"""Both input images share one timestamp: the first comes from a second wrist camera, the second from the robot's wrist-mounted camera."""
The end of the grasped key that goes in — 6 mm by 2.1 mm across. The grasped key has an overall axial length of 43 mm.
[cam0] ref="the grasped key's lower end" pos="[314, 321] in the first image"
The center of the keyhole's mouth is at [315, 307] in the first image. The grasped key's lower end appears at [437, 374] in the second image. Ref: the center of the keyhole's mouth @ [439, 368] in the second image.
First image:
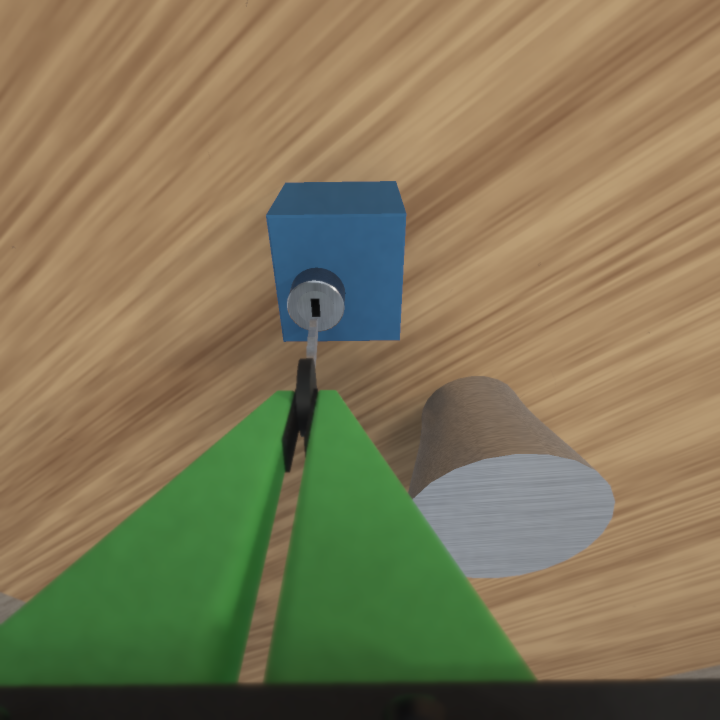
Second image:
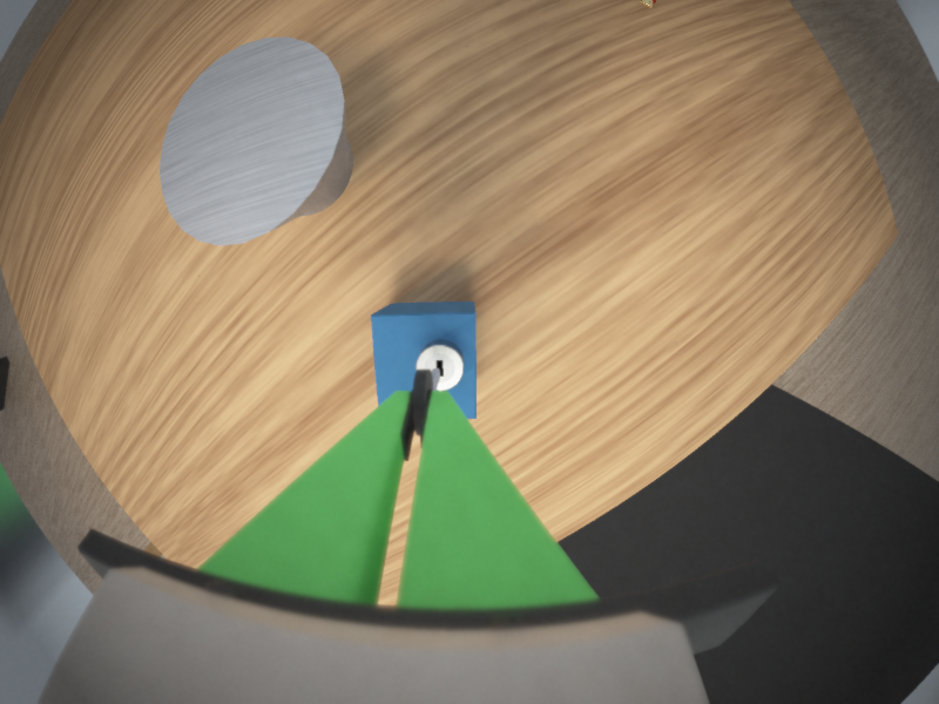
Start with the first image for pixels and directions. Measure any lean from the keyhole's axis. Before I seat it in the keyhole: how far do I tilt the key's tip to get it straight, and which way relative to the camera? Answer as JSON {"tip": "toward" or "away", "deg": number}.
{"tip": "away", "deg": 4}
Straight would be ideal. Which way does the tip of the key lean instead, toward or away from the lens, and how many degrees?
Toward the lens, 4°
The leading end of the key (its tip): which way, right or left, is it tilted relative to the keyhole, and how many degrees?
Left, 3°
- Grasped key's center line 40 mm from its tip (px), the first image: [305, 417]
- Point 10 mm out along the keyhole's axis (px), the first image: [313, 323]
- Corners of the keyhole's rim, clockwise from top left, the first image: [310, 298], [319, 298], [320, 316], [312, 316]
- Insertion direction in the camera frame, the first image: [0.00, -0.58, 0.82]
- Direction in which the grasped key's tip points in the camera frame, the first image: [-0.04, -0.63, 0.77]
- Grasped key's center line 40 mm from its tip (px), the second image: [420, 409]
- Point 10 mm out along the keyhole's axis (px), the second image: [437, 375]
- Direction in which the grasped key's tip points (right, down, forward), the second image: [0.03, -0.20, 0.98]
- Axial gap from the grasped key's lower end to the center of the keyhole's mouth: 8.7 mm
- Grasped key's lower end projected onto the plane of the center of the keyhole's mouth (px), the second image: [439, 368]
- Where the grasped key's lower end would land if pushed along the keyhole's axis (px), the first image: [316, 307]
